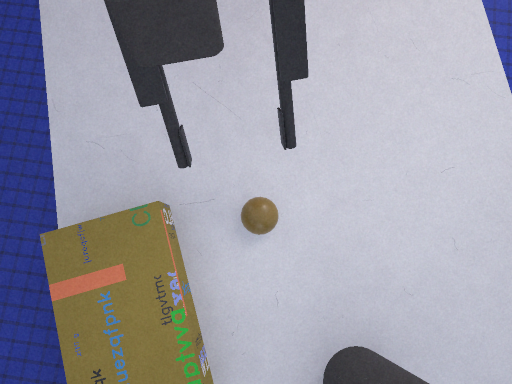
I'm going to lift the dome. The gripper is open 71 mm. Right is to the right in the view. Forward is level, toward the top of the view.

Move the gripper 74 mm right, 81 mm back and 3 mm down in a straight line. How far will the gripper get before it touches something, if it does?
All the way
